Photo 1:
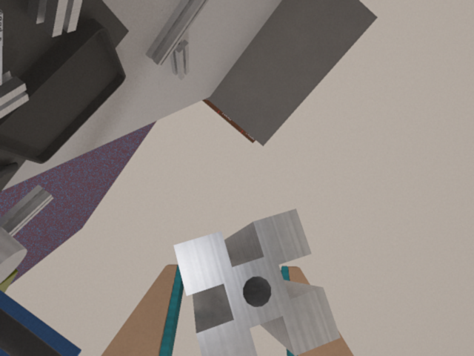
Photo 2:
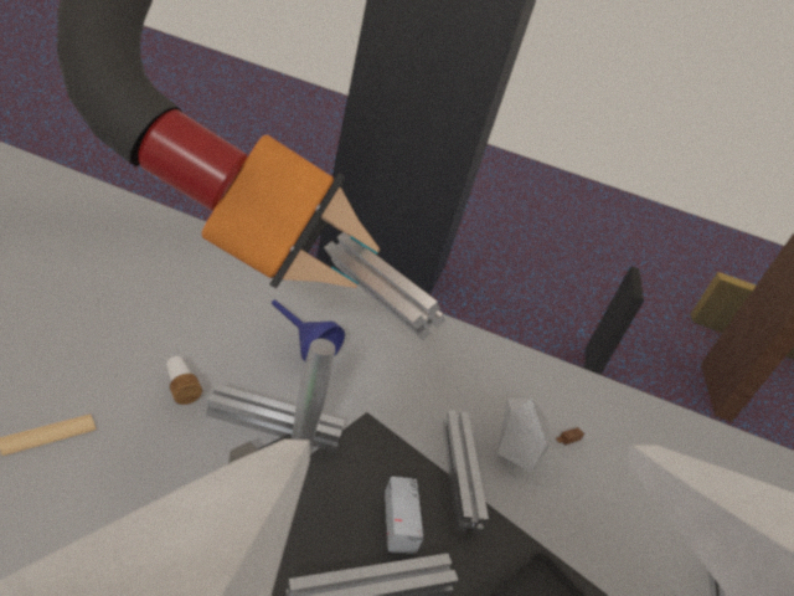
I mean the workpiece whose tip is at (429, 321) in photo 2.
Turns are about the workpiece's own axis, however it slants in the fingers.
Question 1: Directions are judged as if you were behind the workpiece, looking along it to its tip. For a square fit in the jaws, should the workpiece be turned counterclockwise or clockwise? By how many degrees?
clockwise, 18°
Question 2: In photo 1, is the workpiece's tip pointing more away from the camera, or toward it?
away
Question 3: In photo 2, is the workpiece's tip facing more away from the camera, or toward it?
toward
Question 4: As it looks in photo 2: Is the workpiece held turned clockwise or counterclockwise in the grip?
clockwise
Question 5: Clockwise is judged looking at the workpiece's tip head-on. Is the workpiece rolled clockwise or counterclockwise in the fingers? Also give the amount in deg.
clockwise, 18°
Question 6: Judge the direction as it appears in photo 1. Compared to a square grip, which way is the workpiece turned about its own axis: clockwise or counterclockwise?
counterclockwise
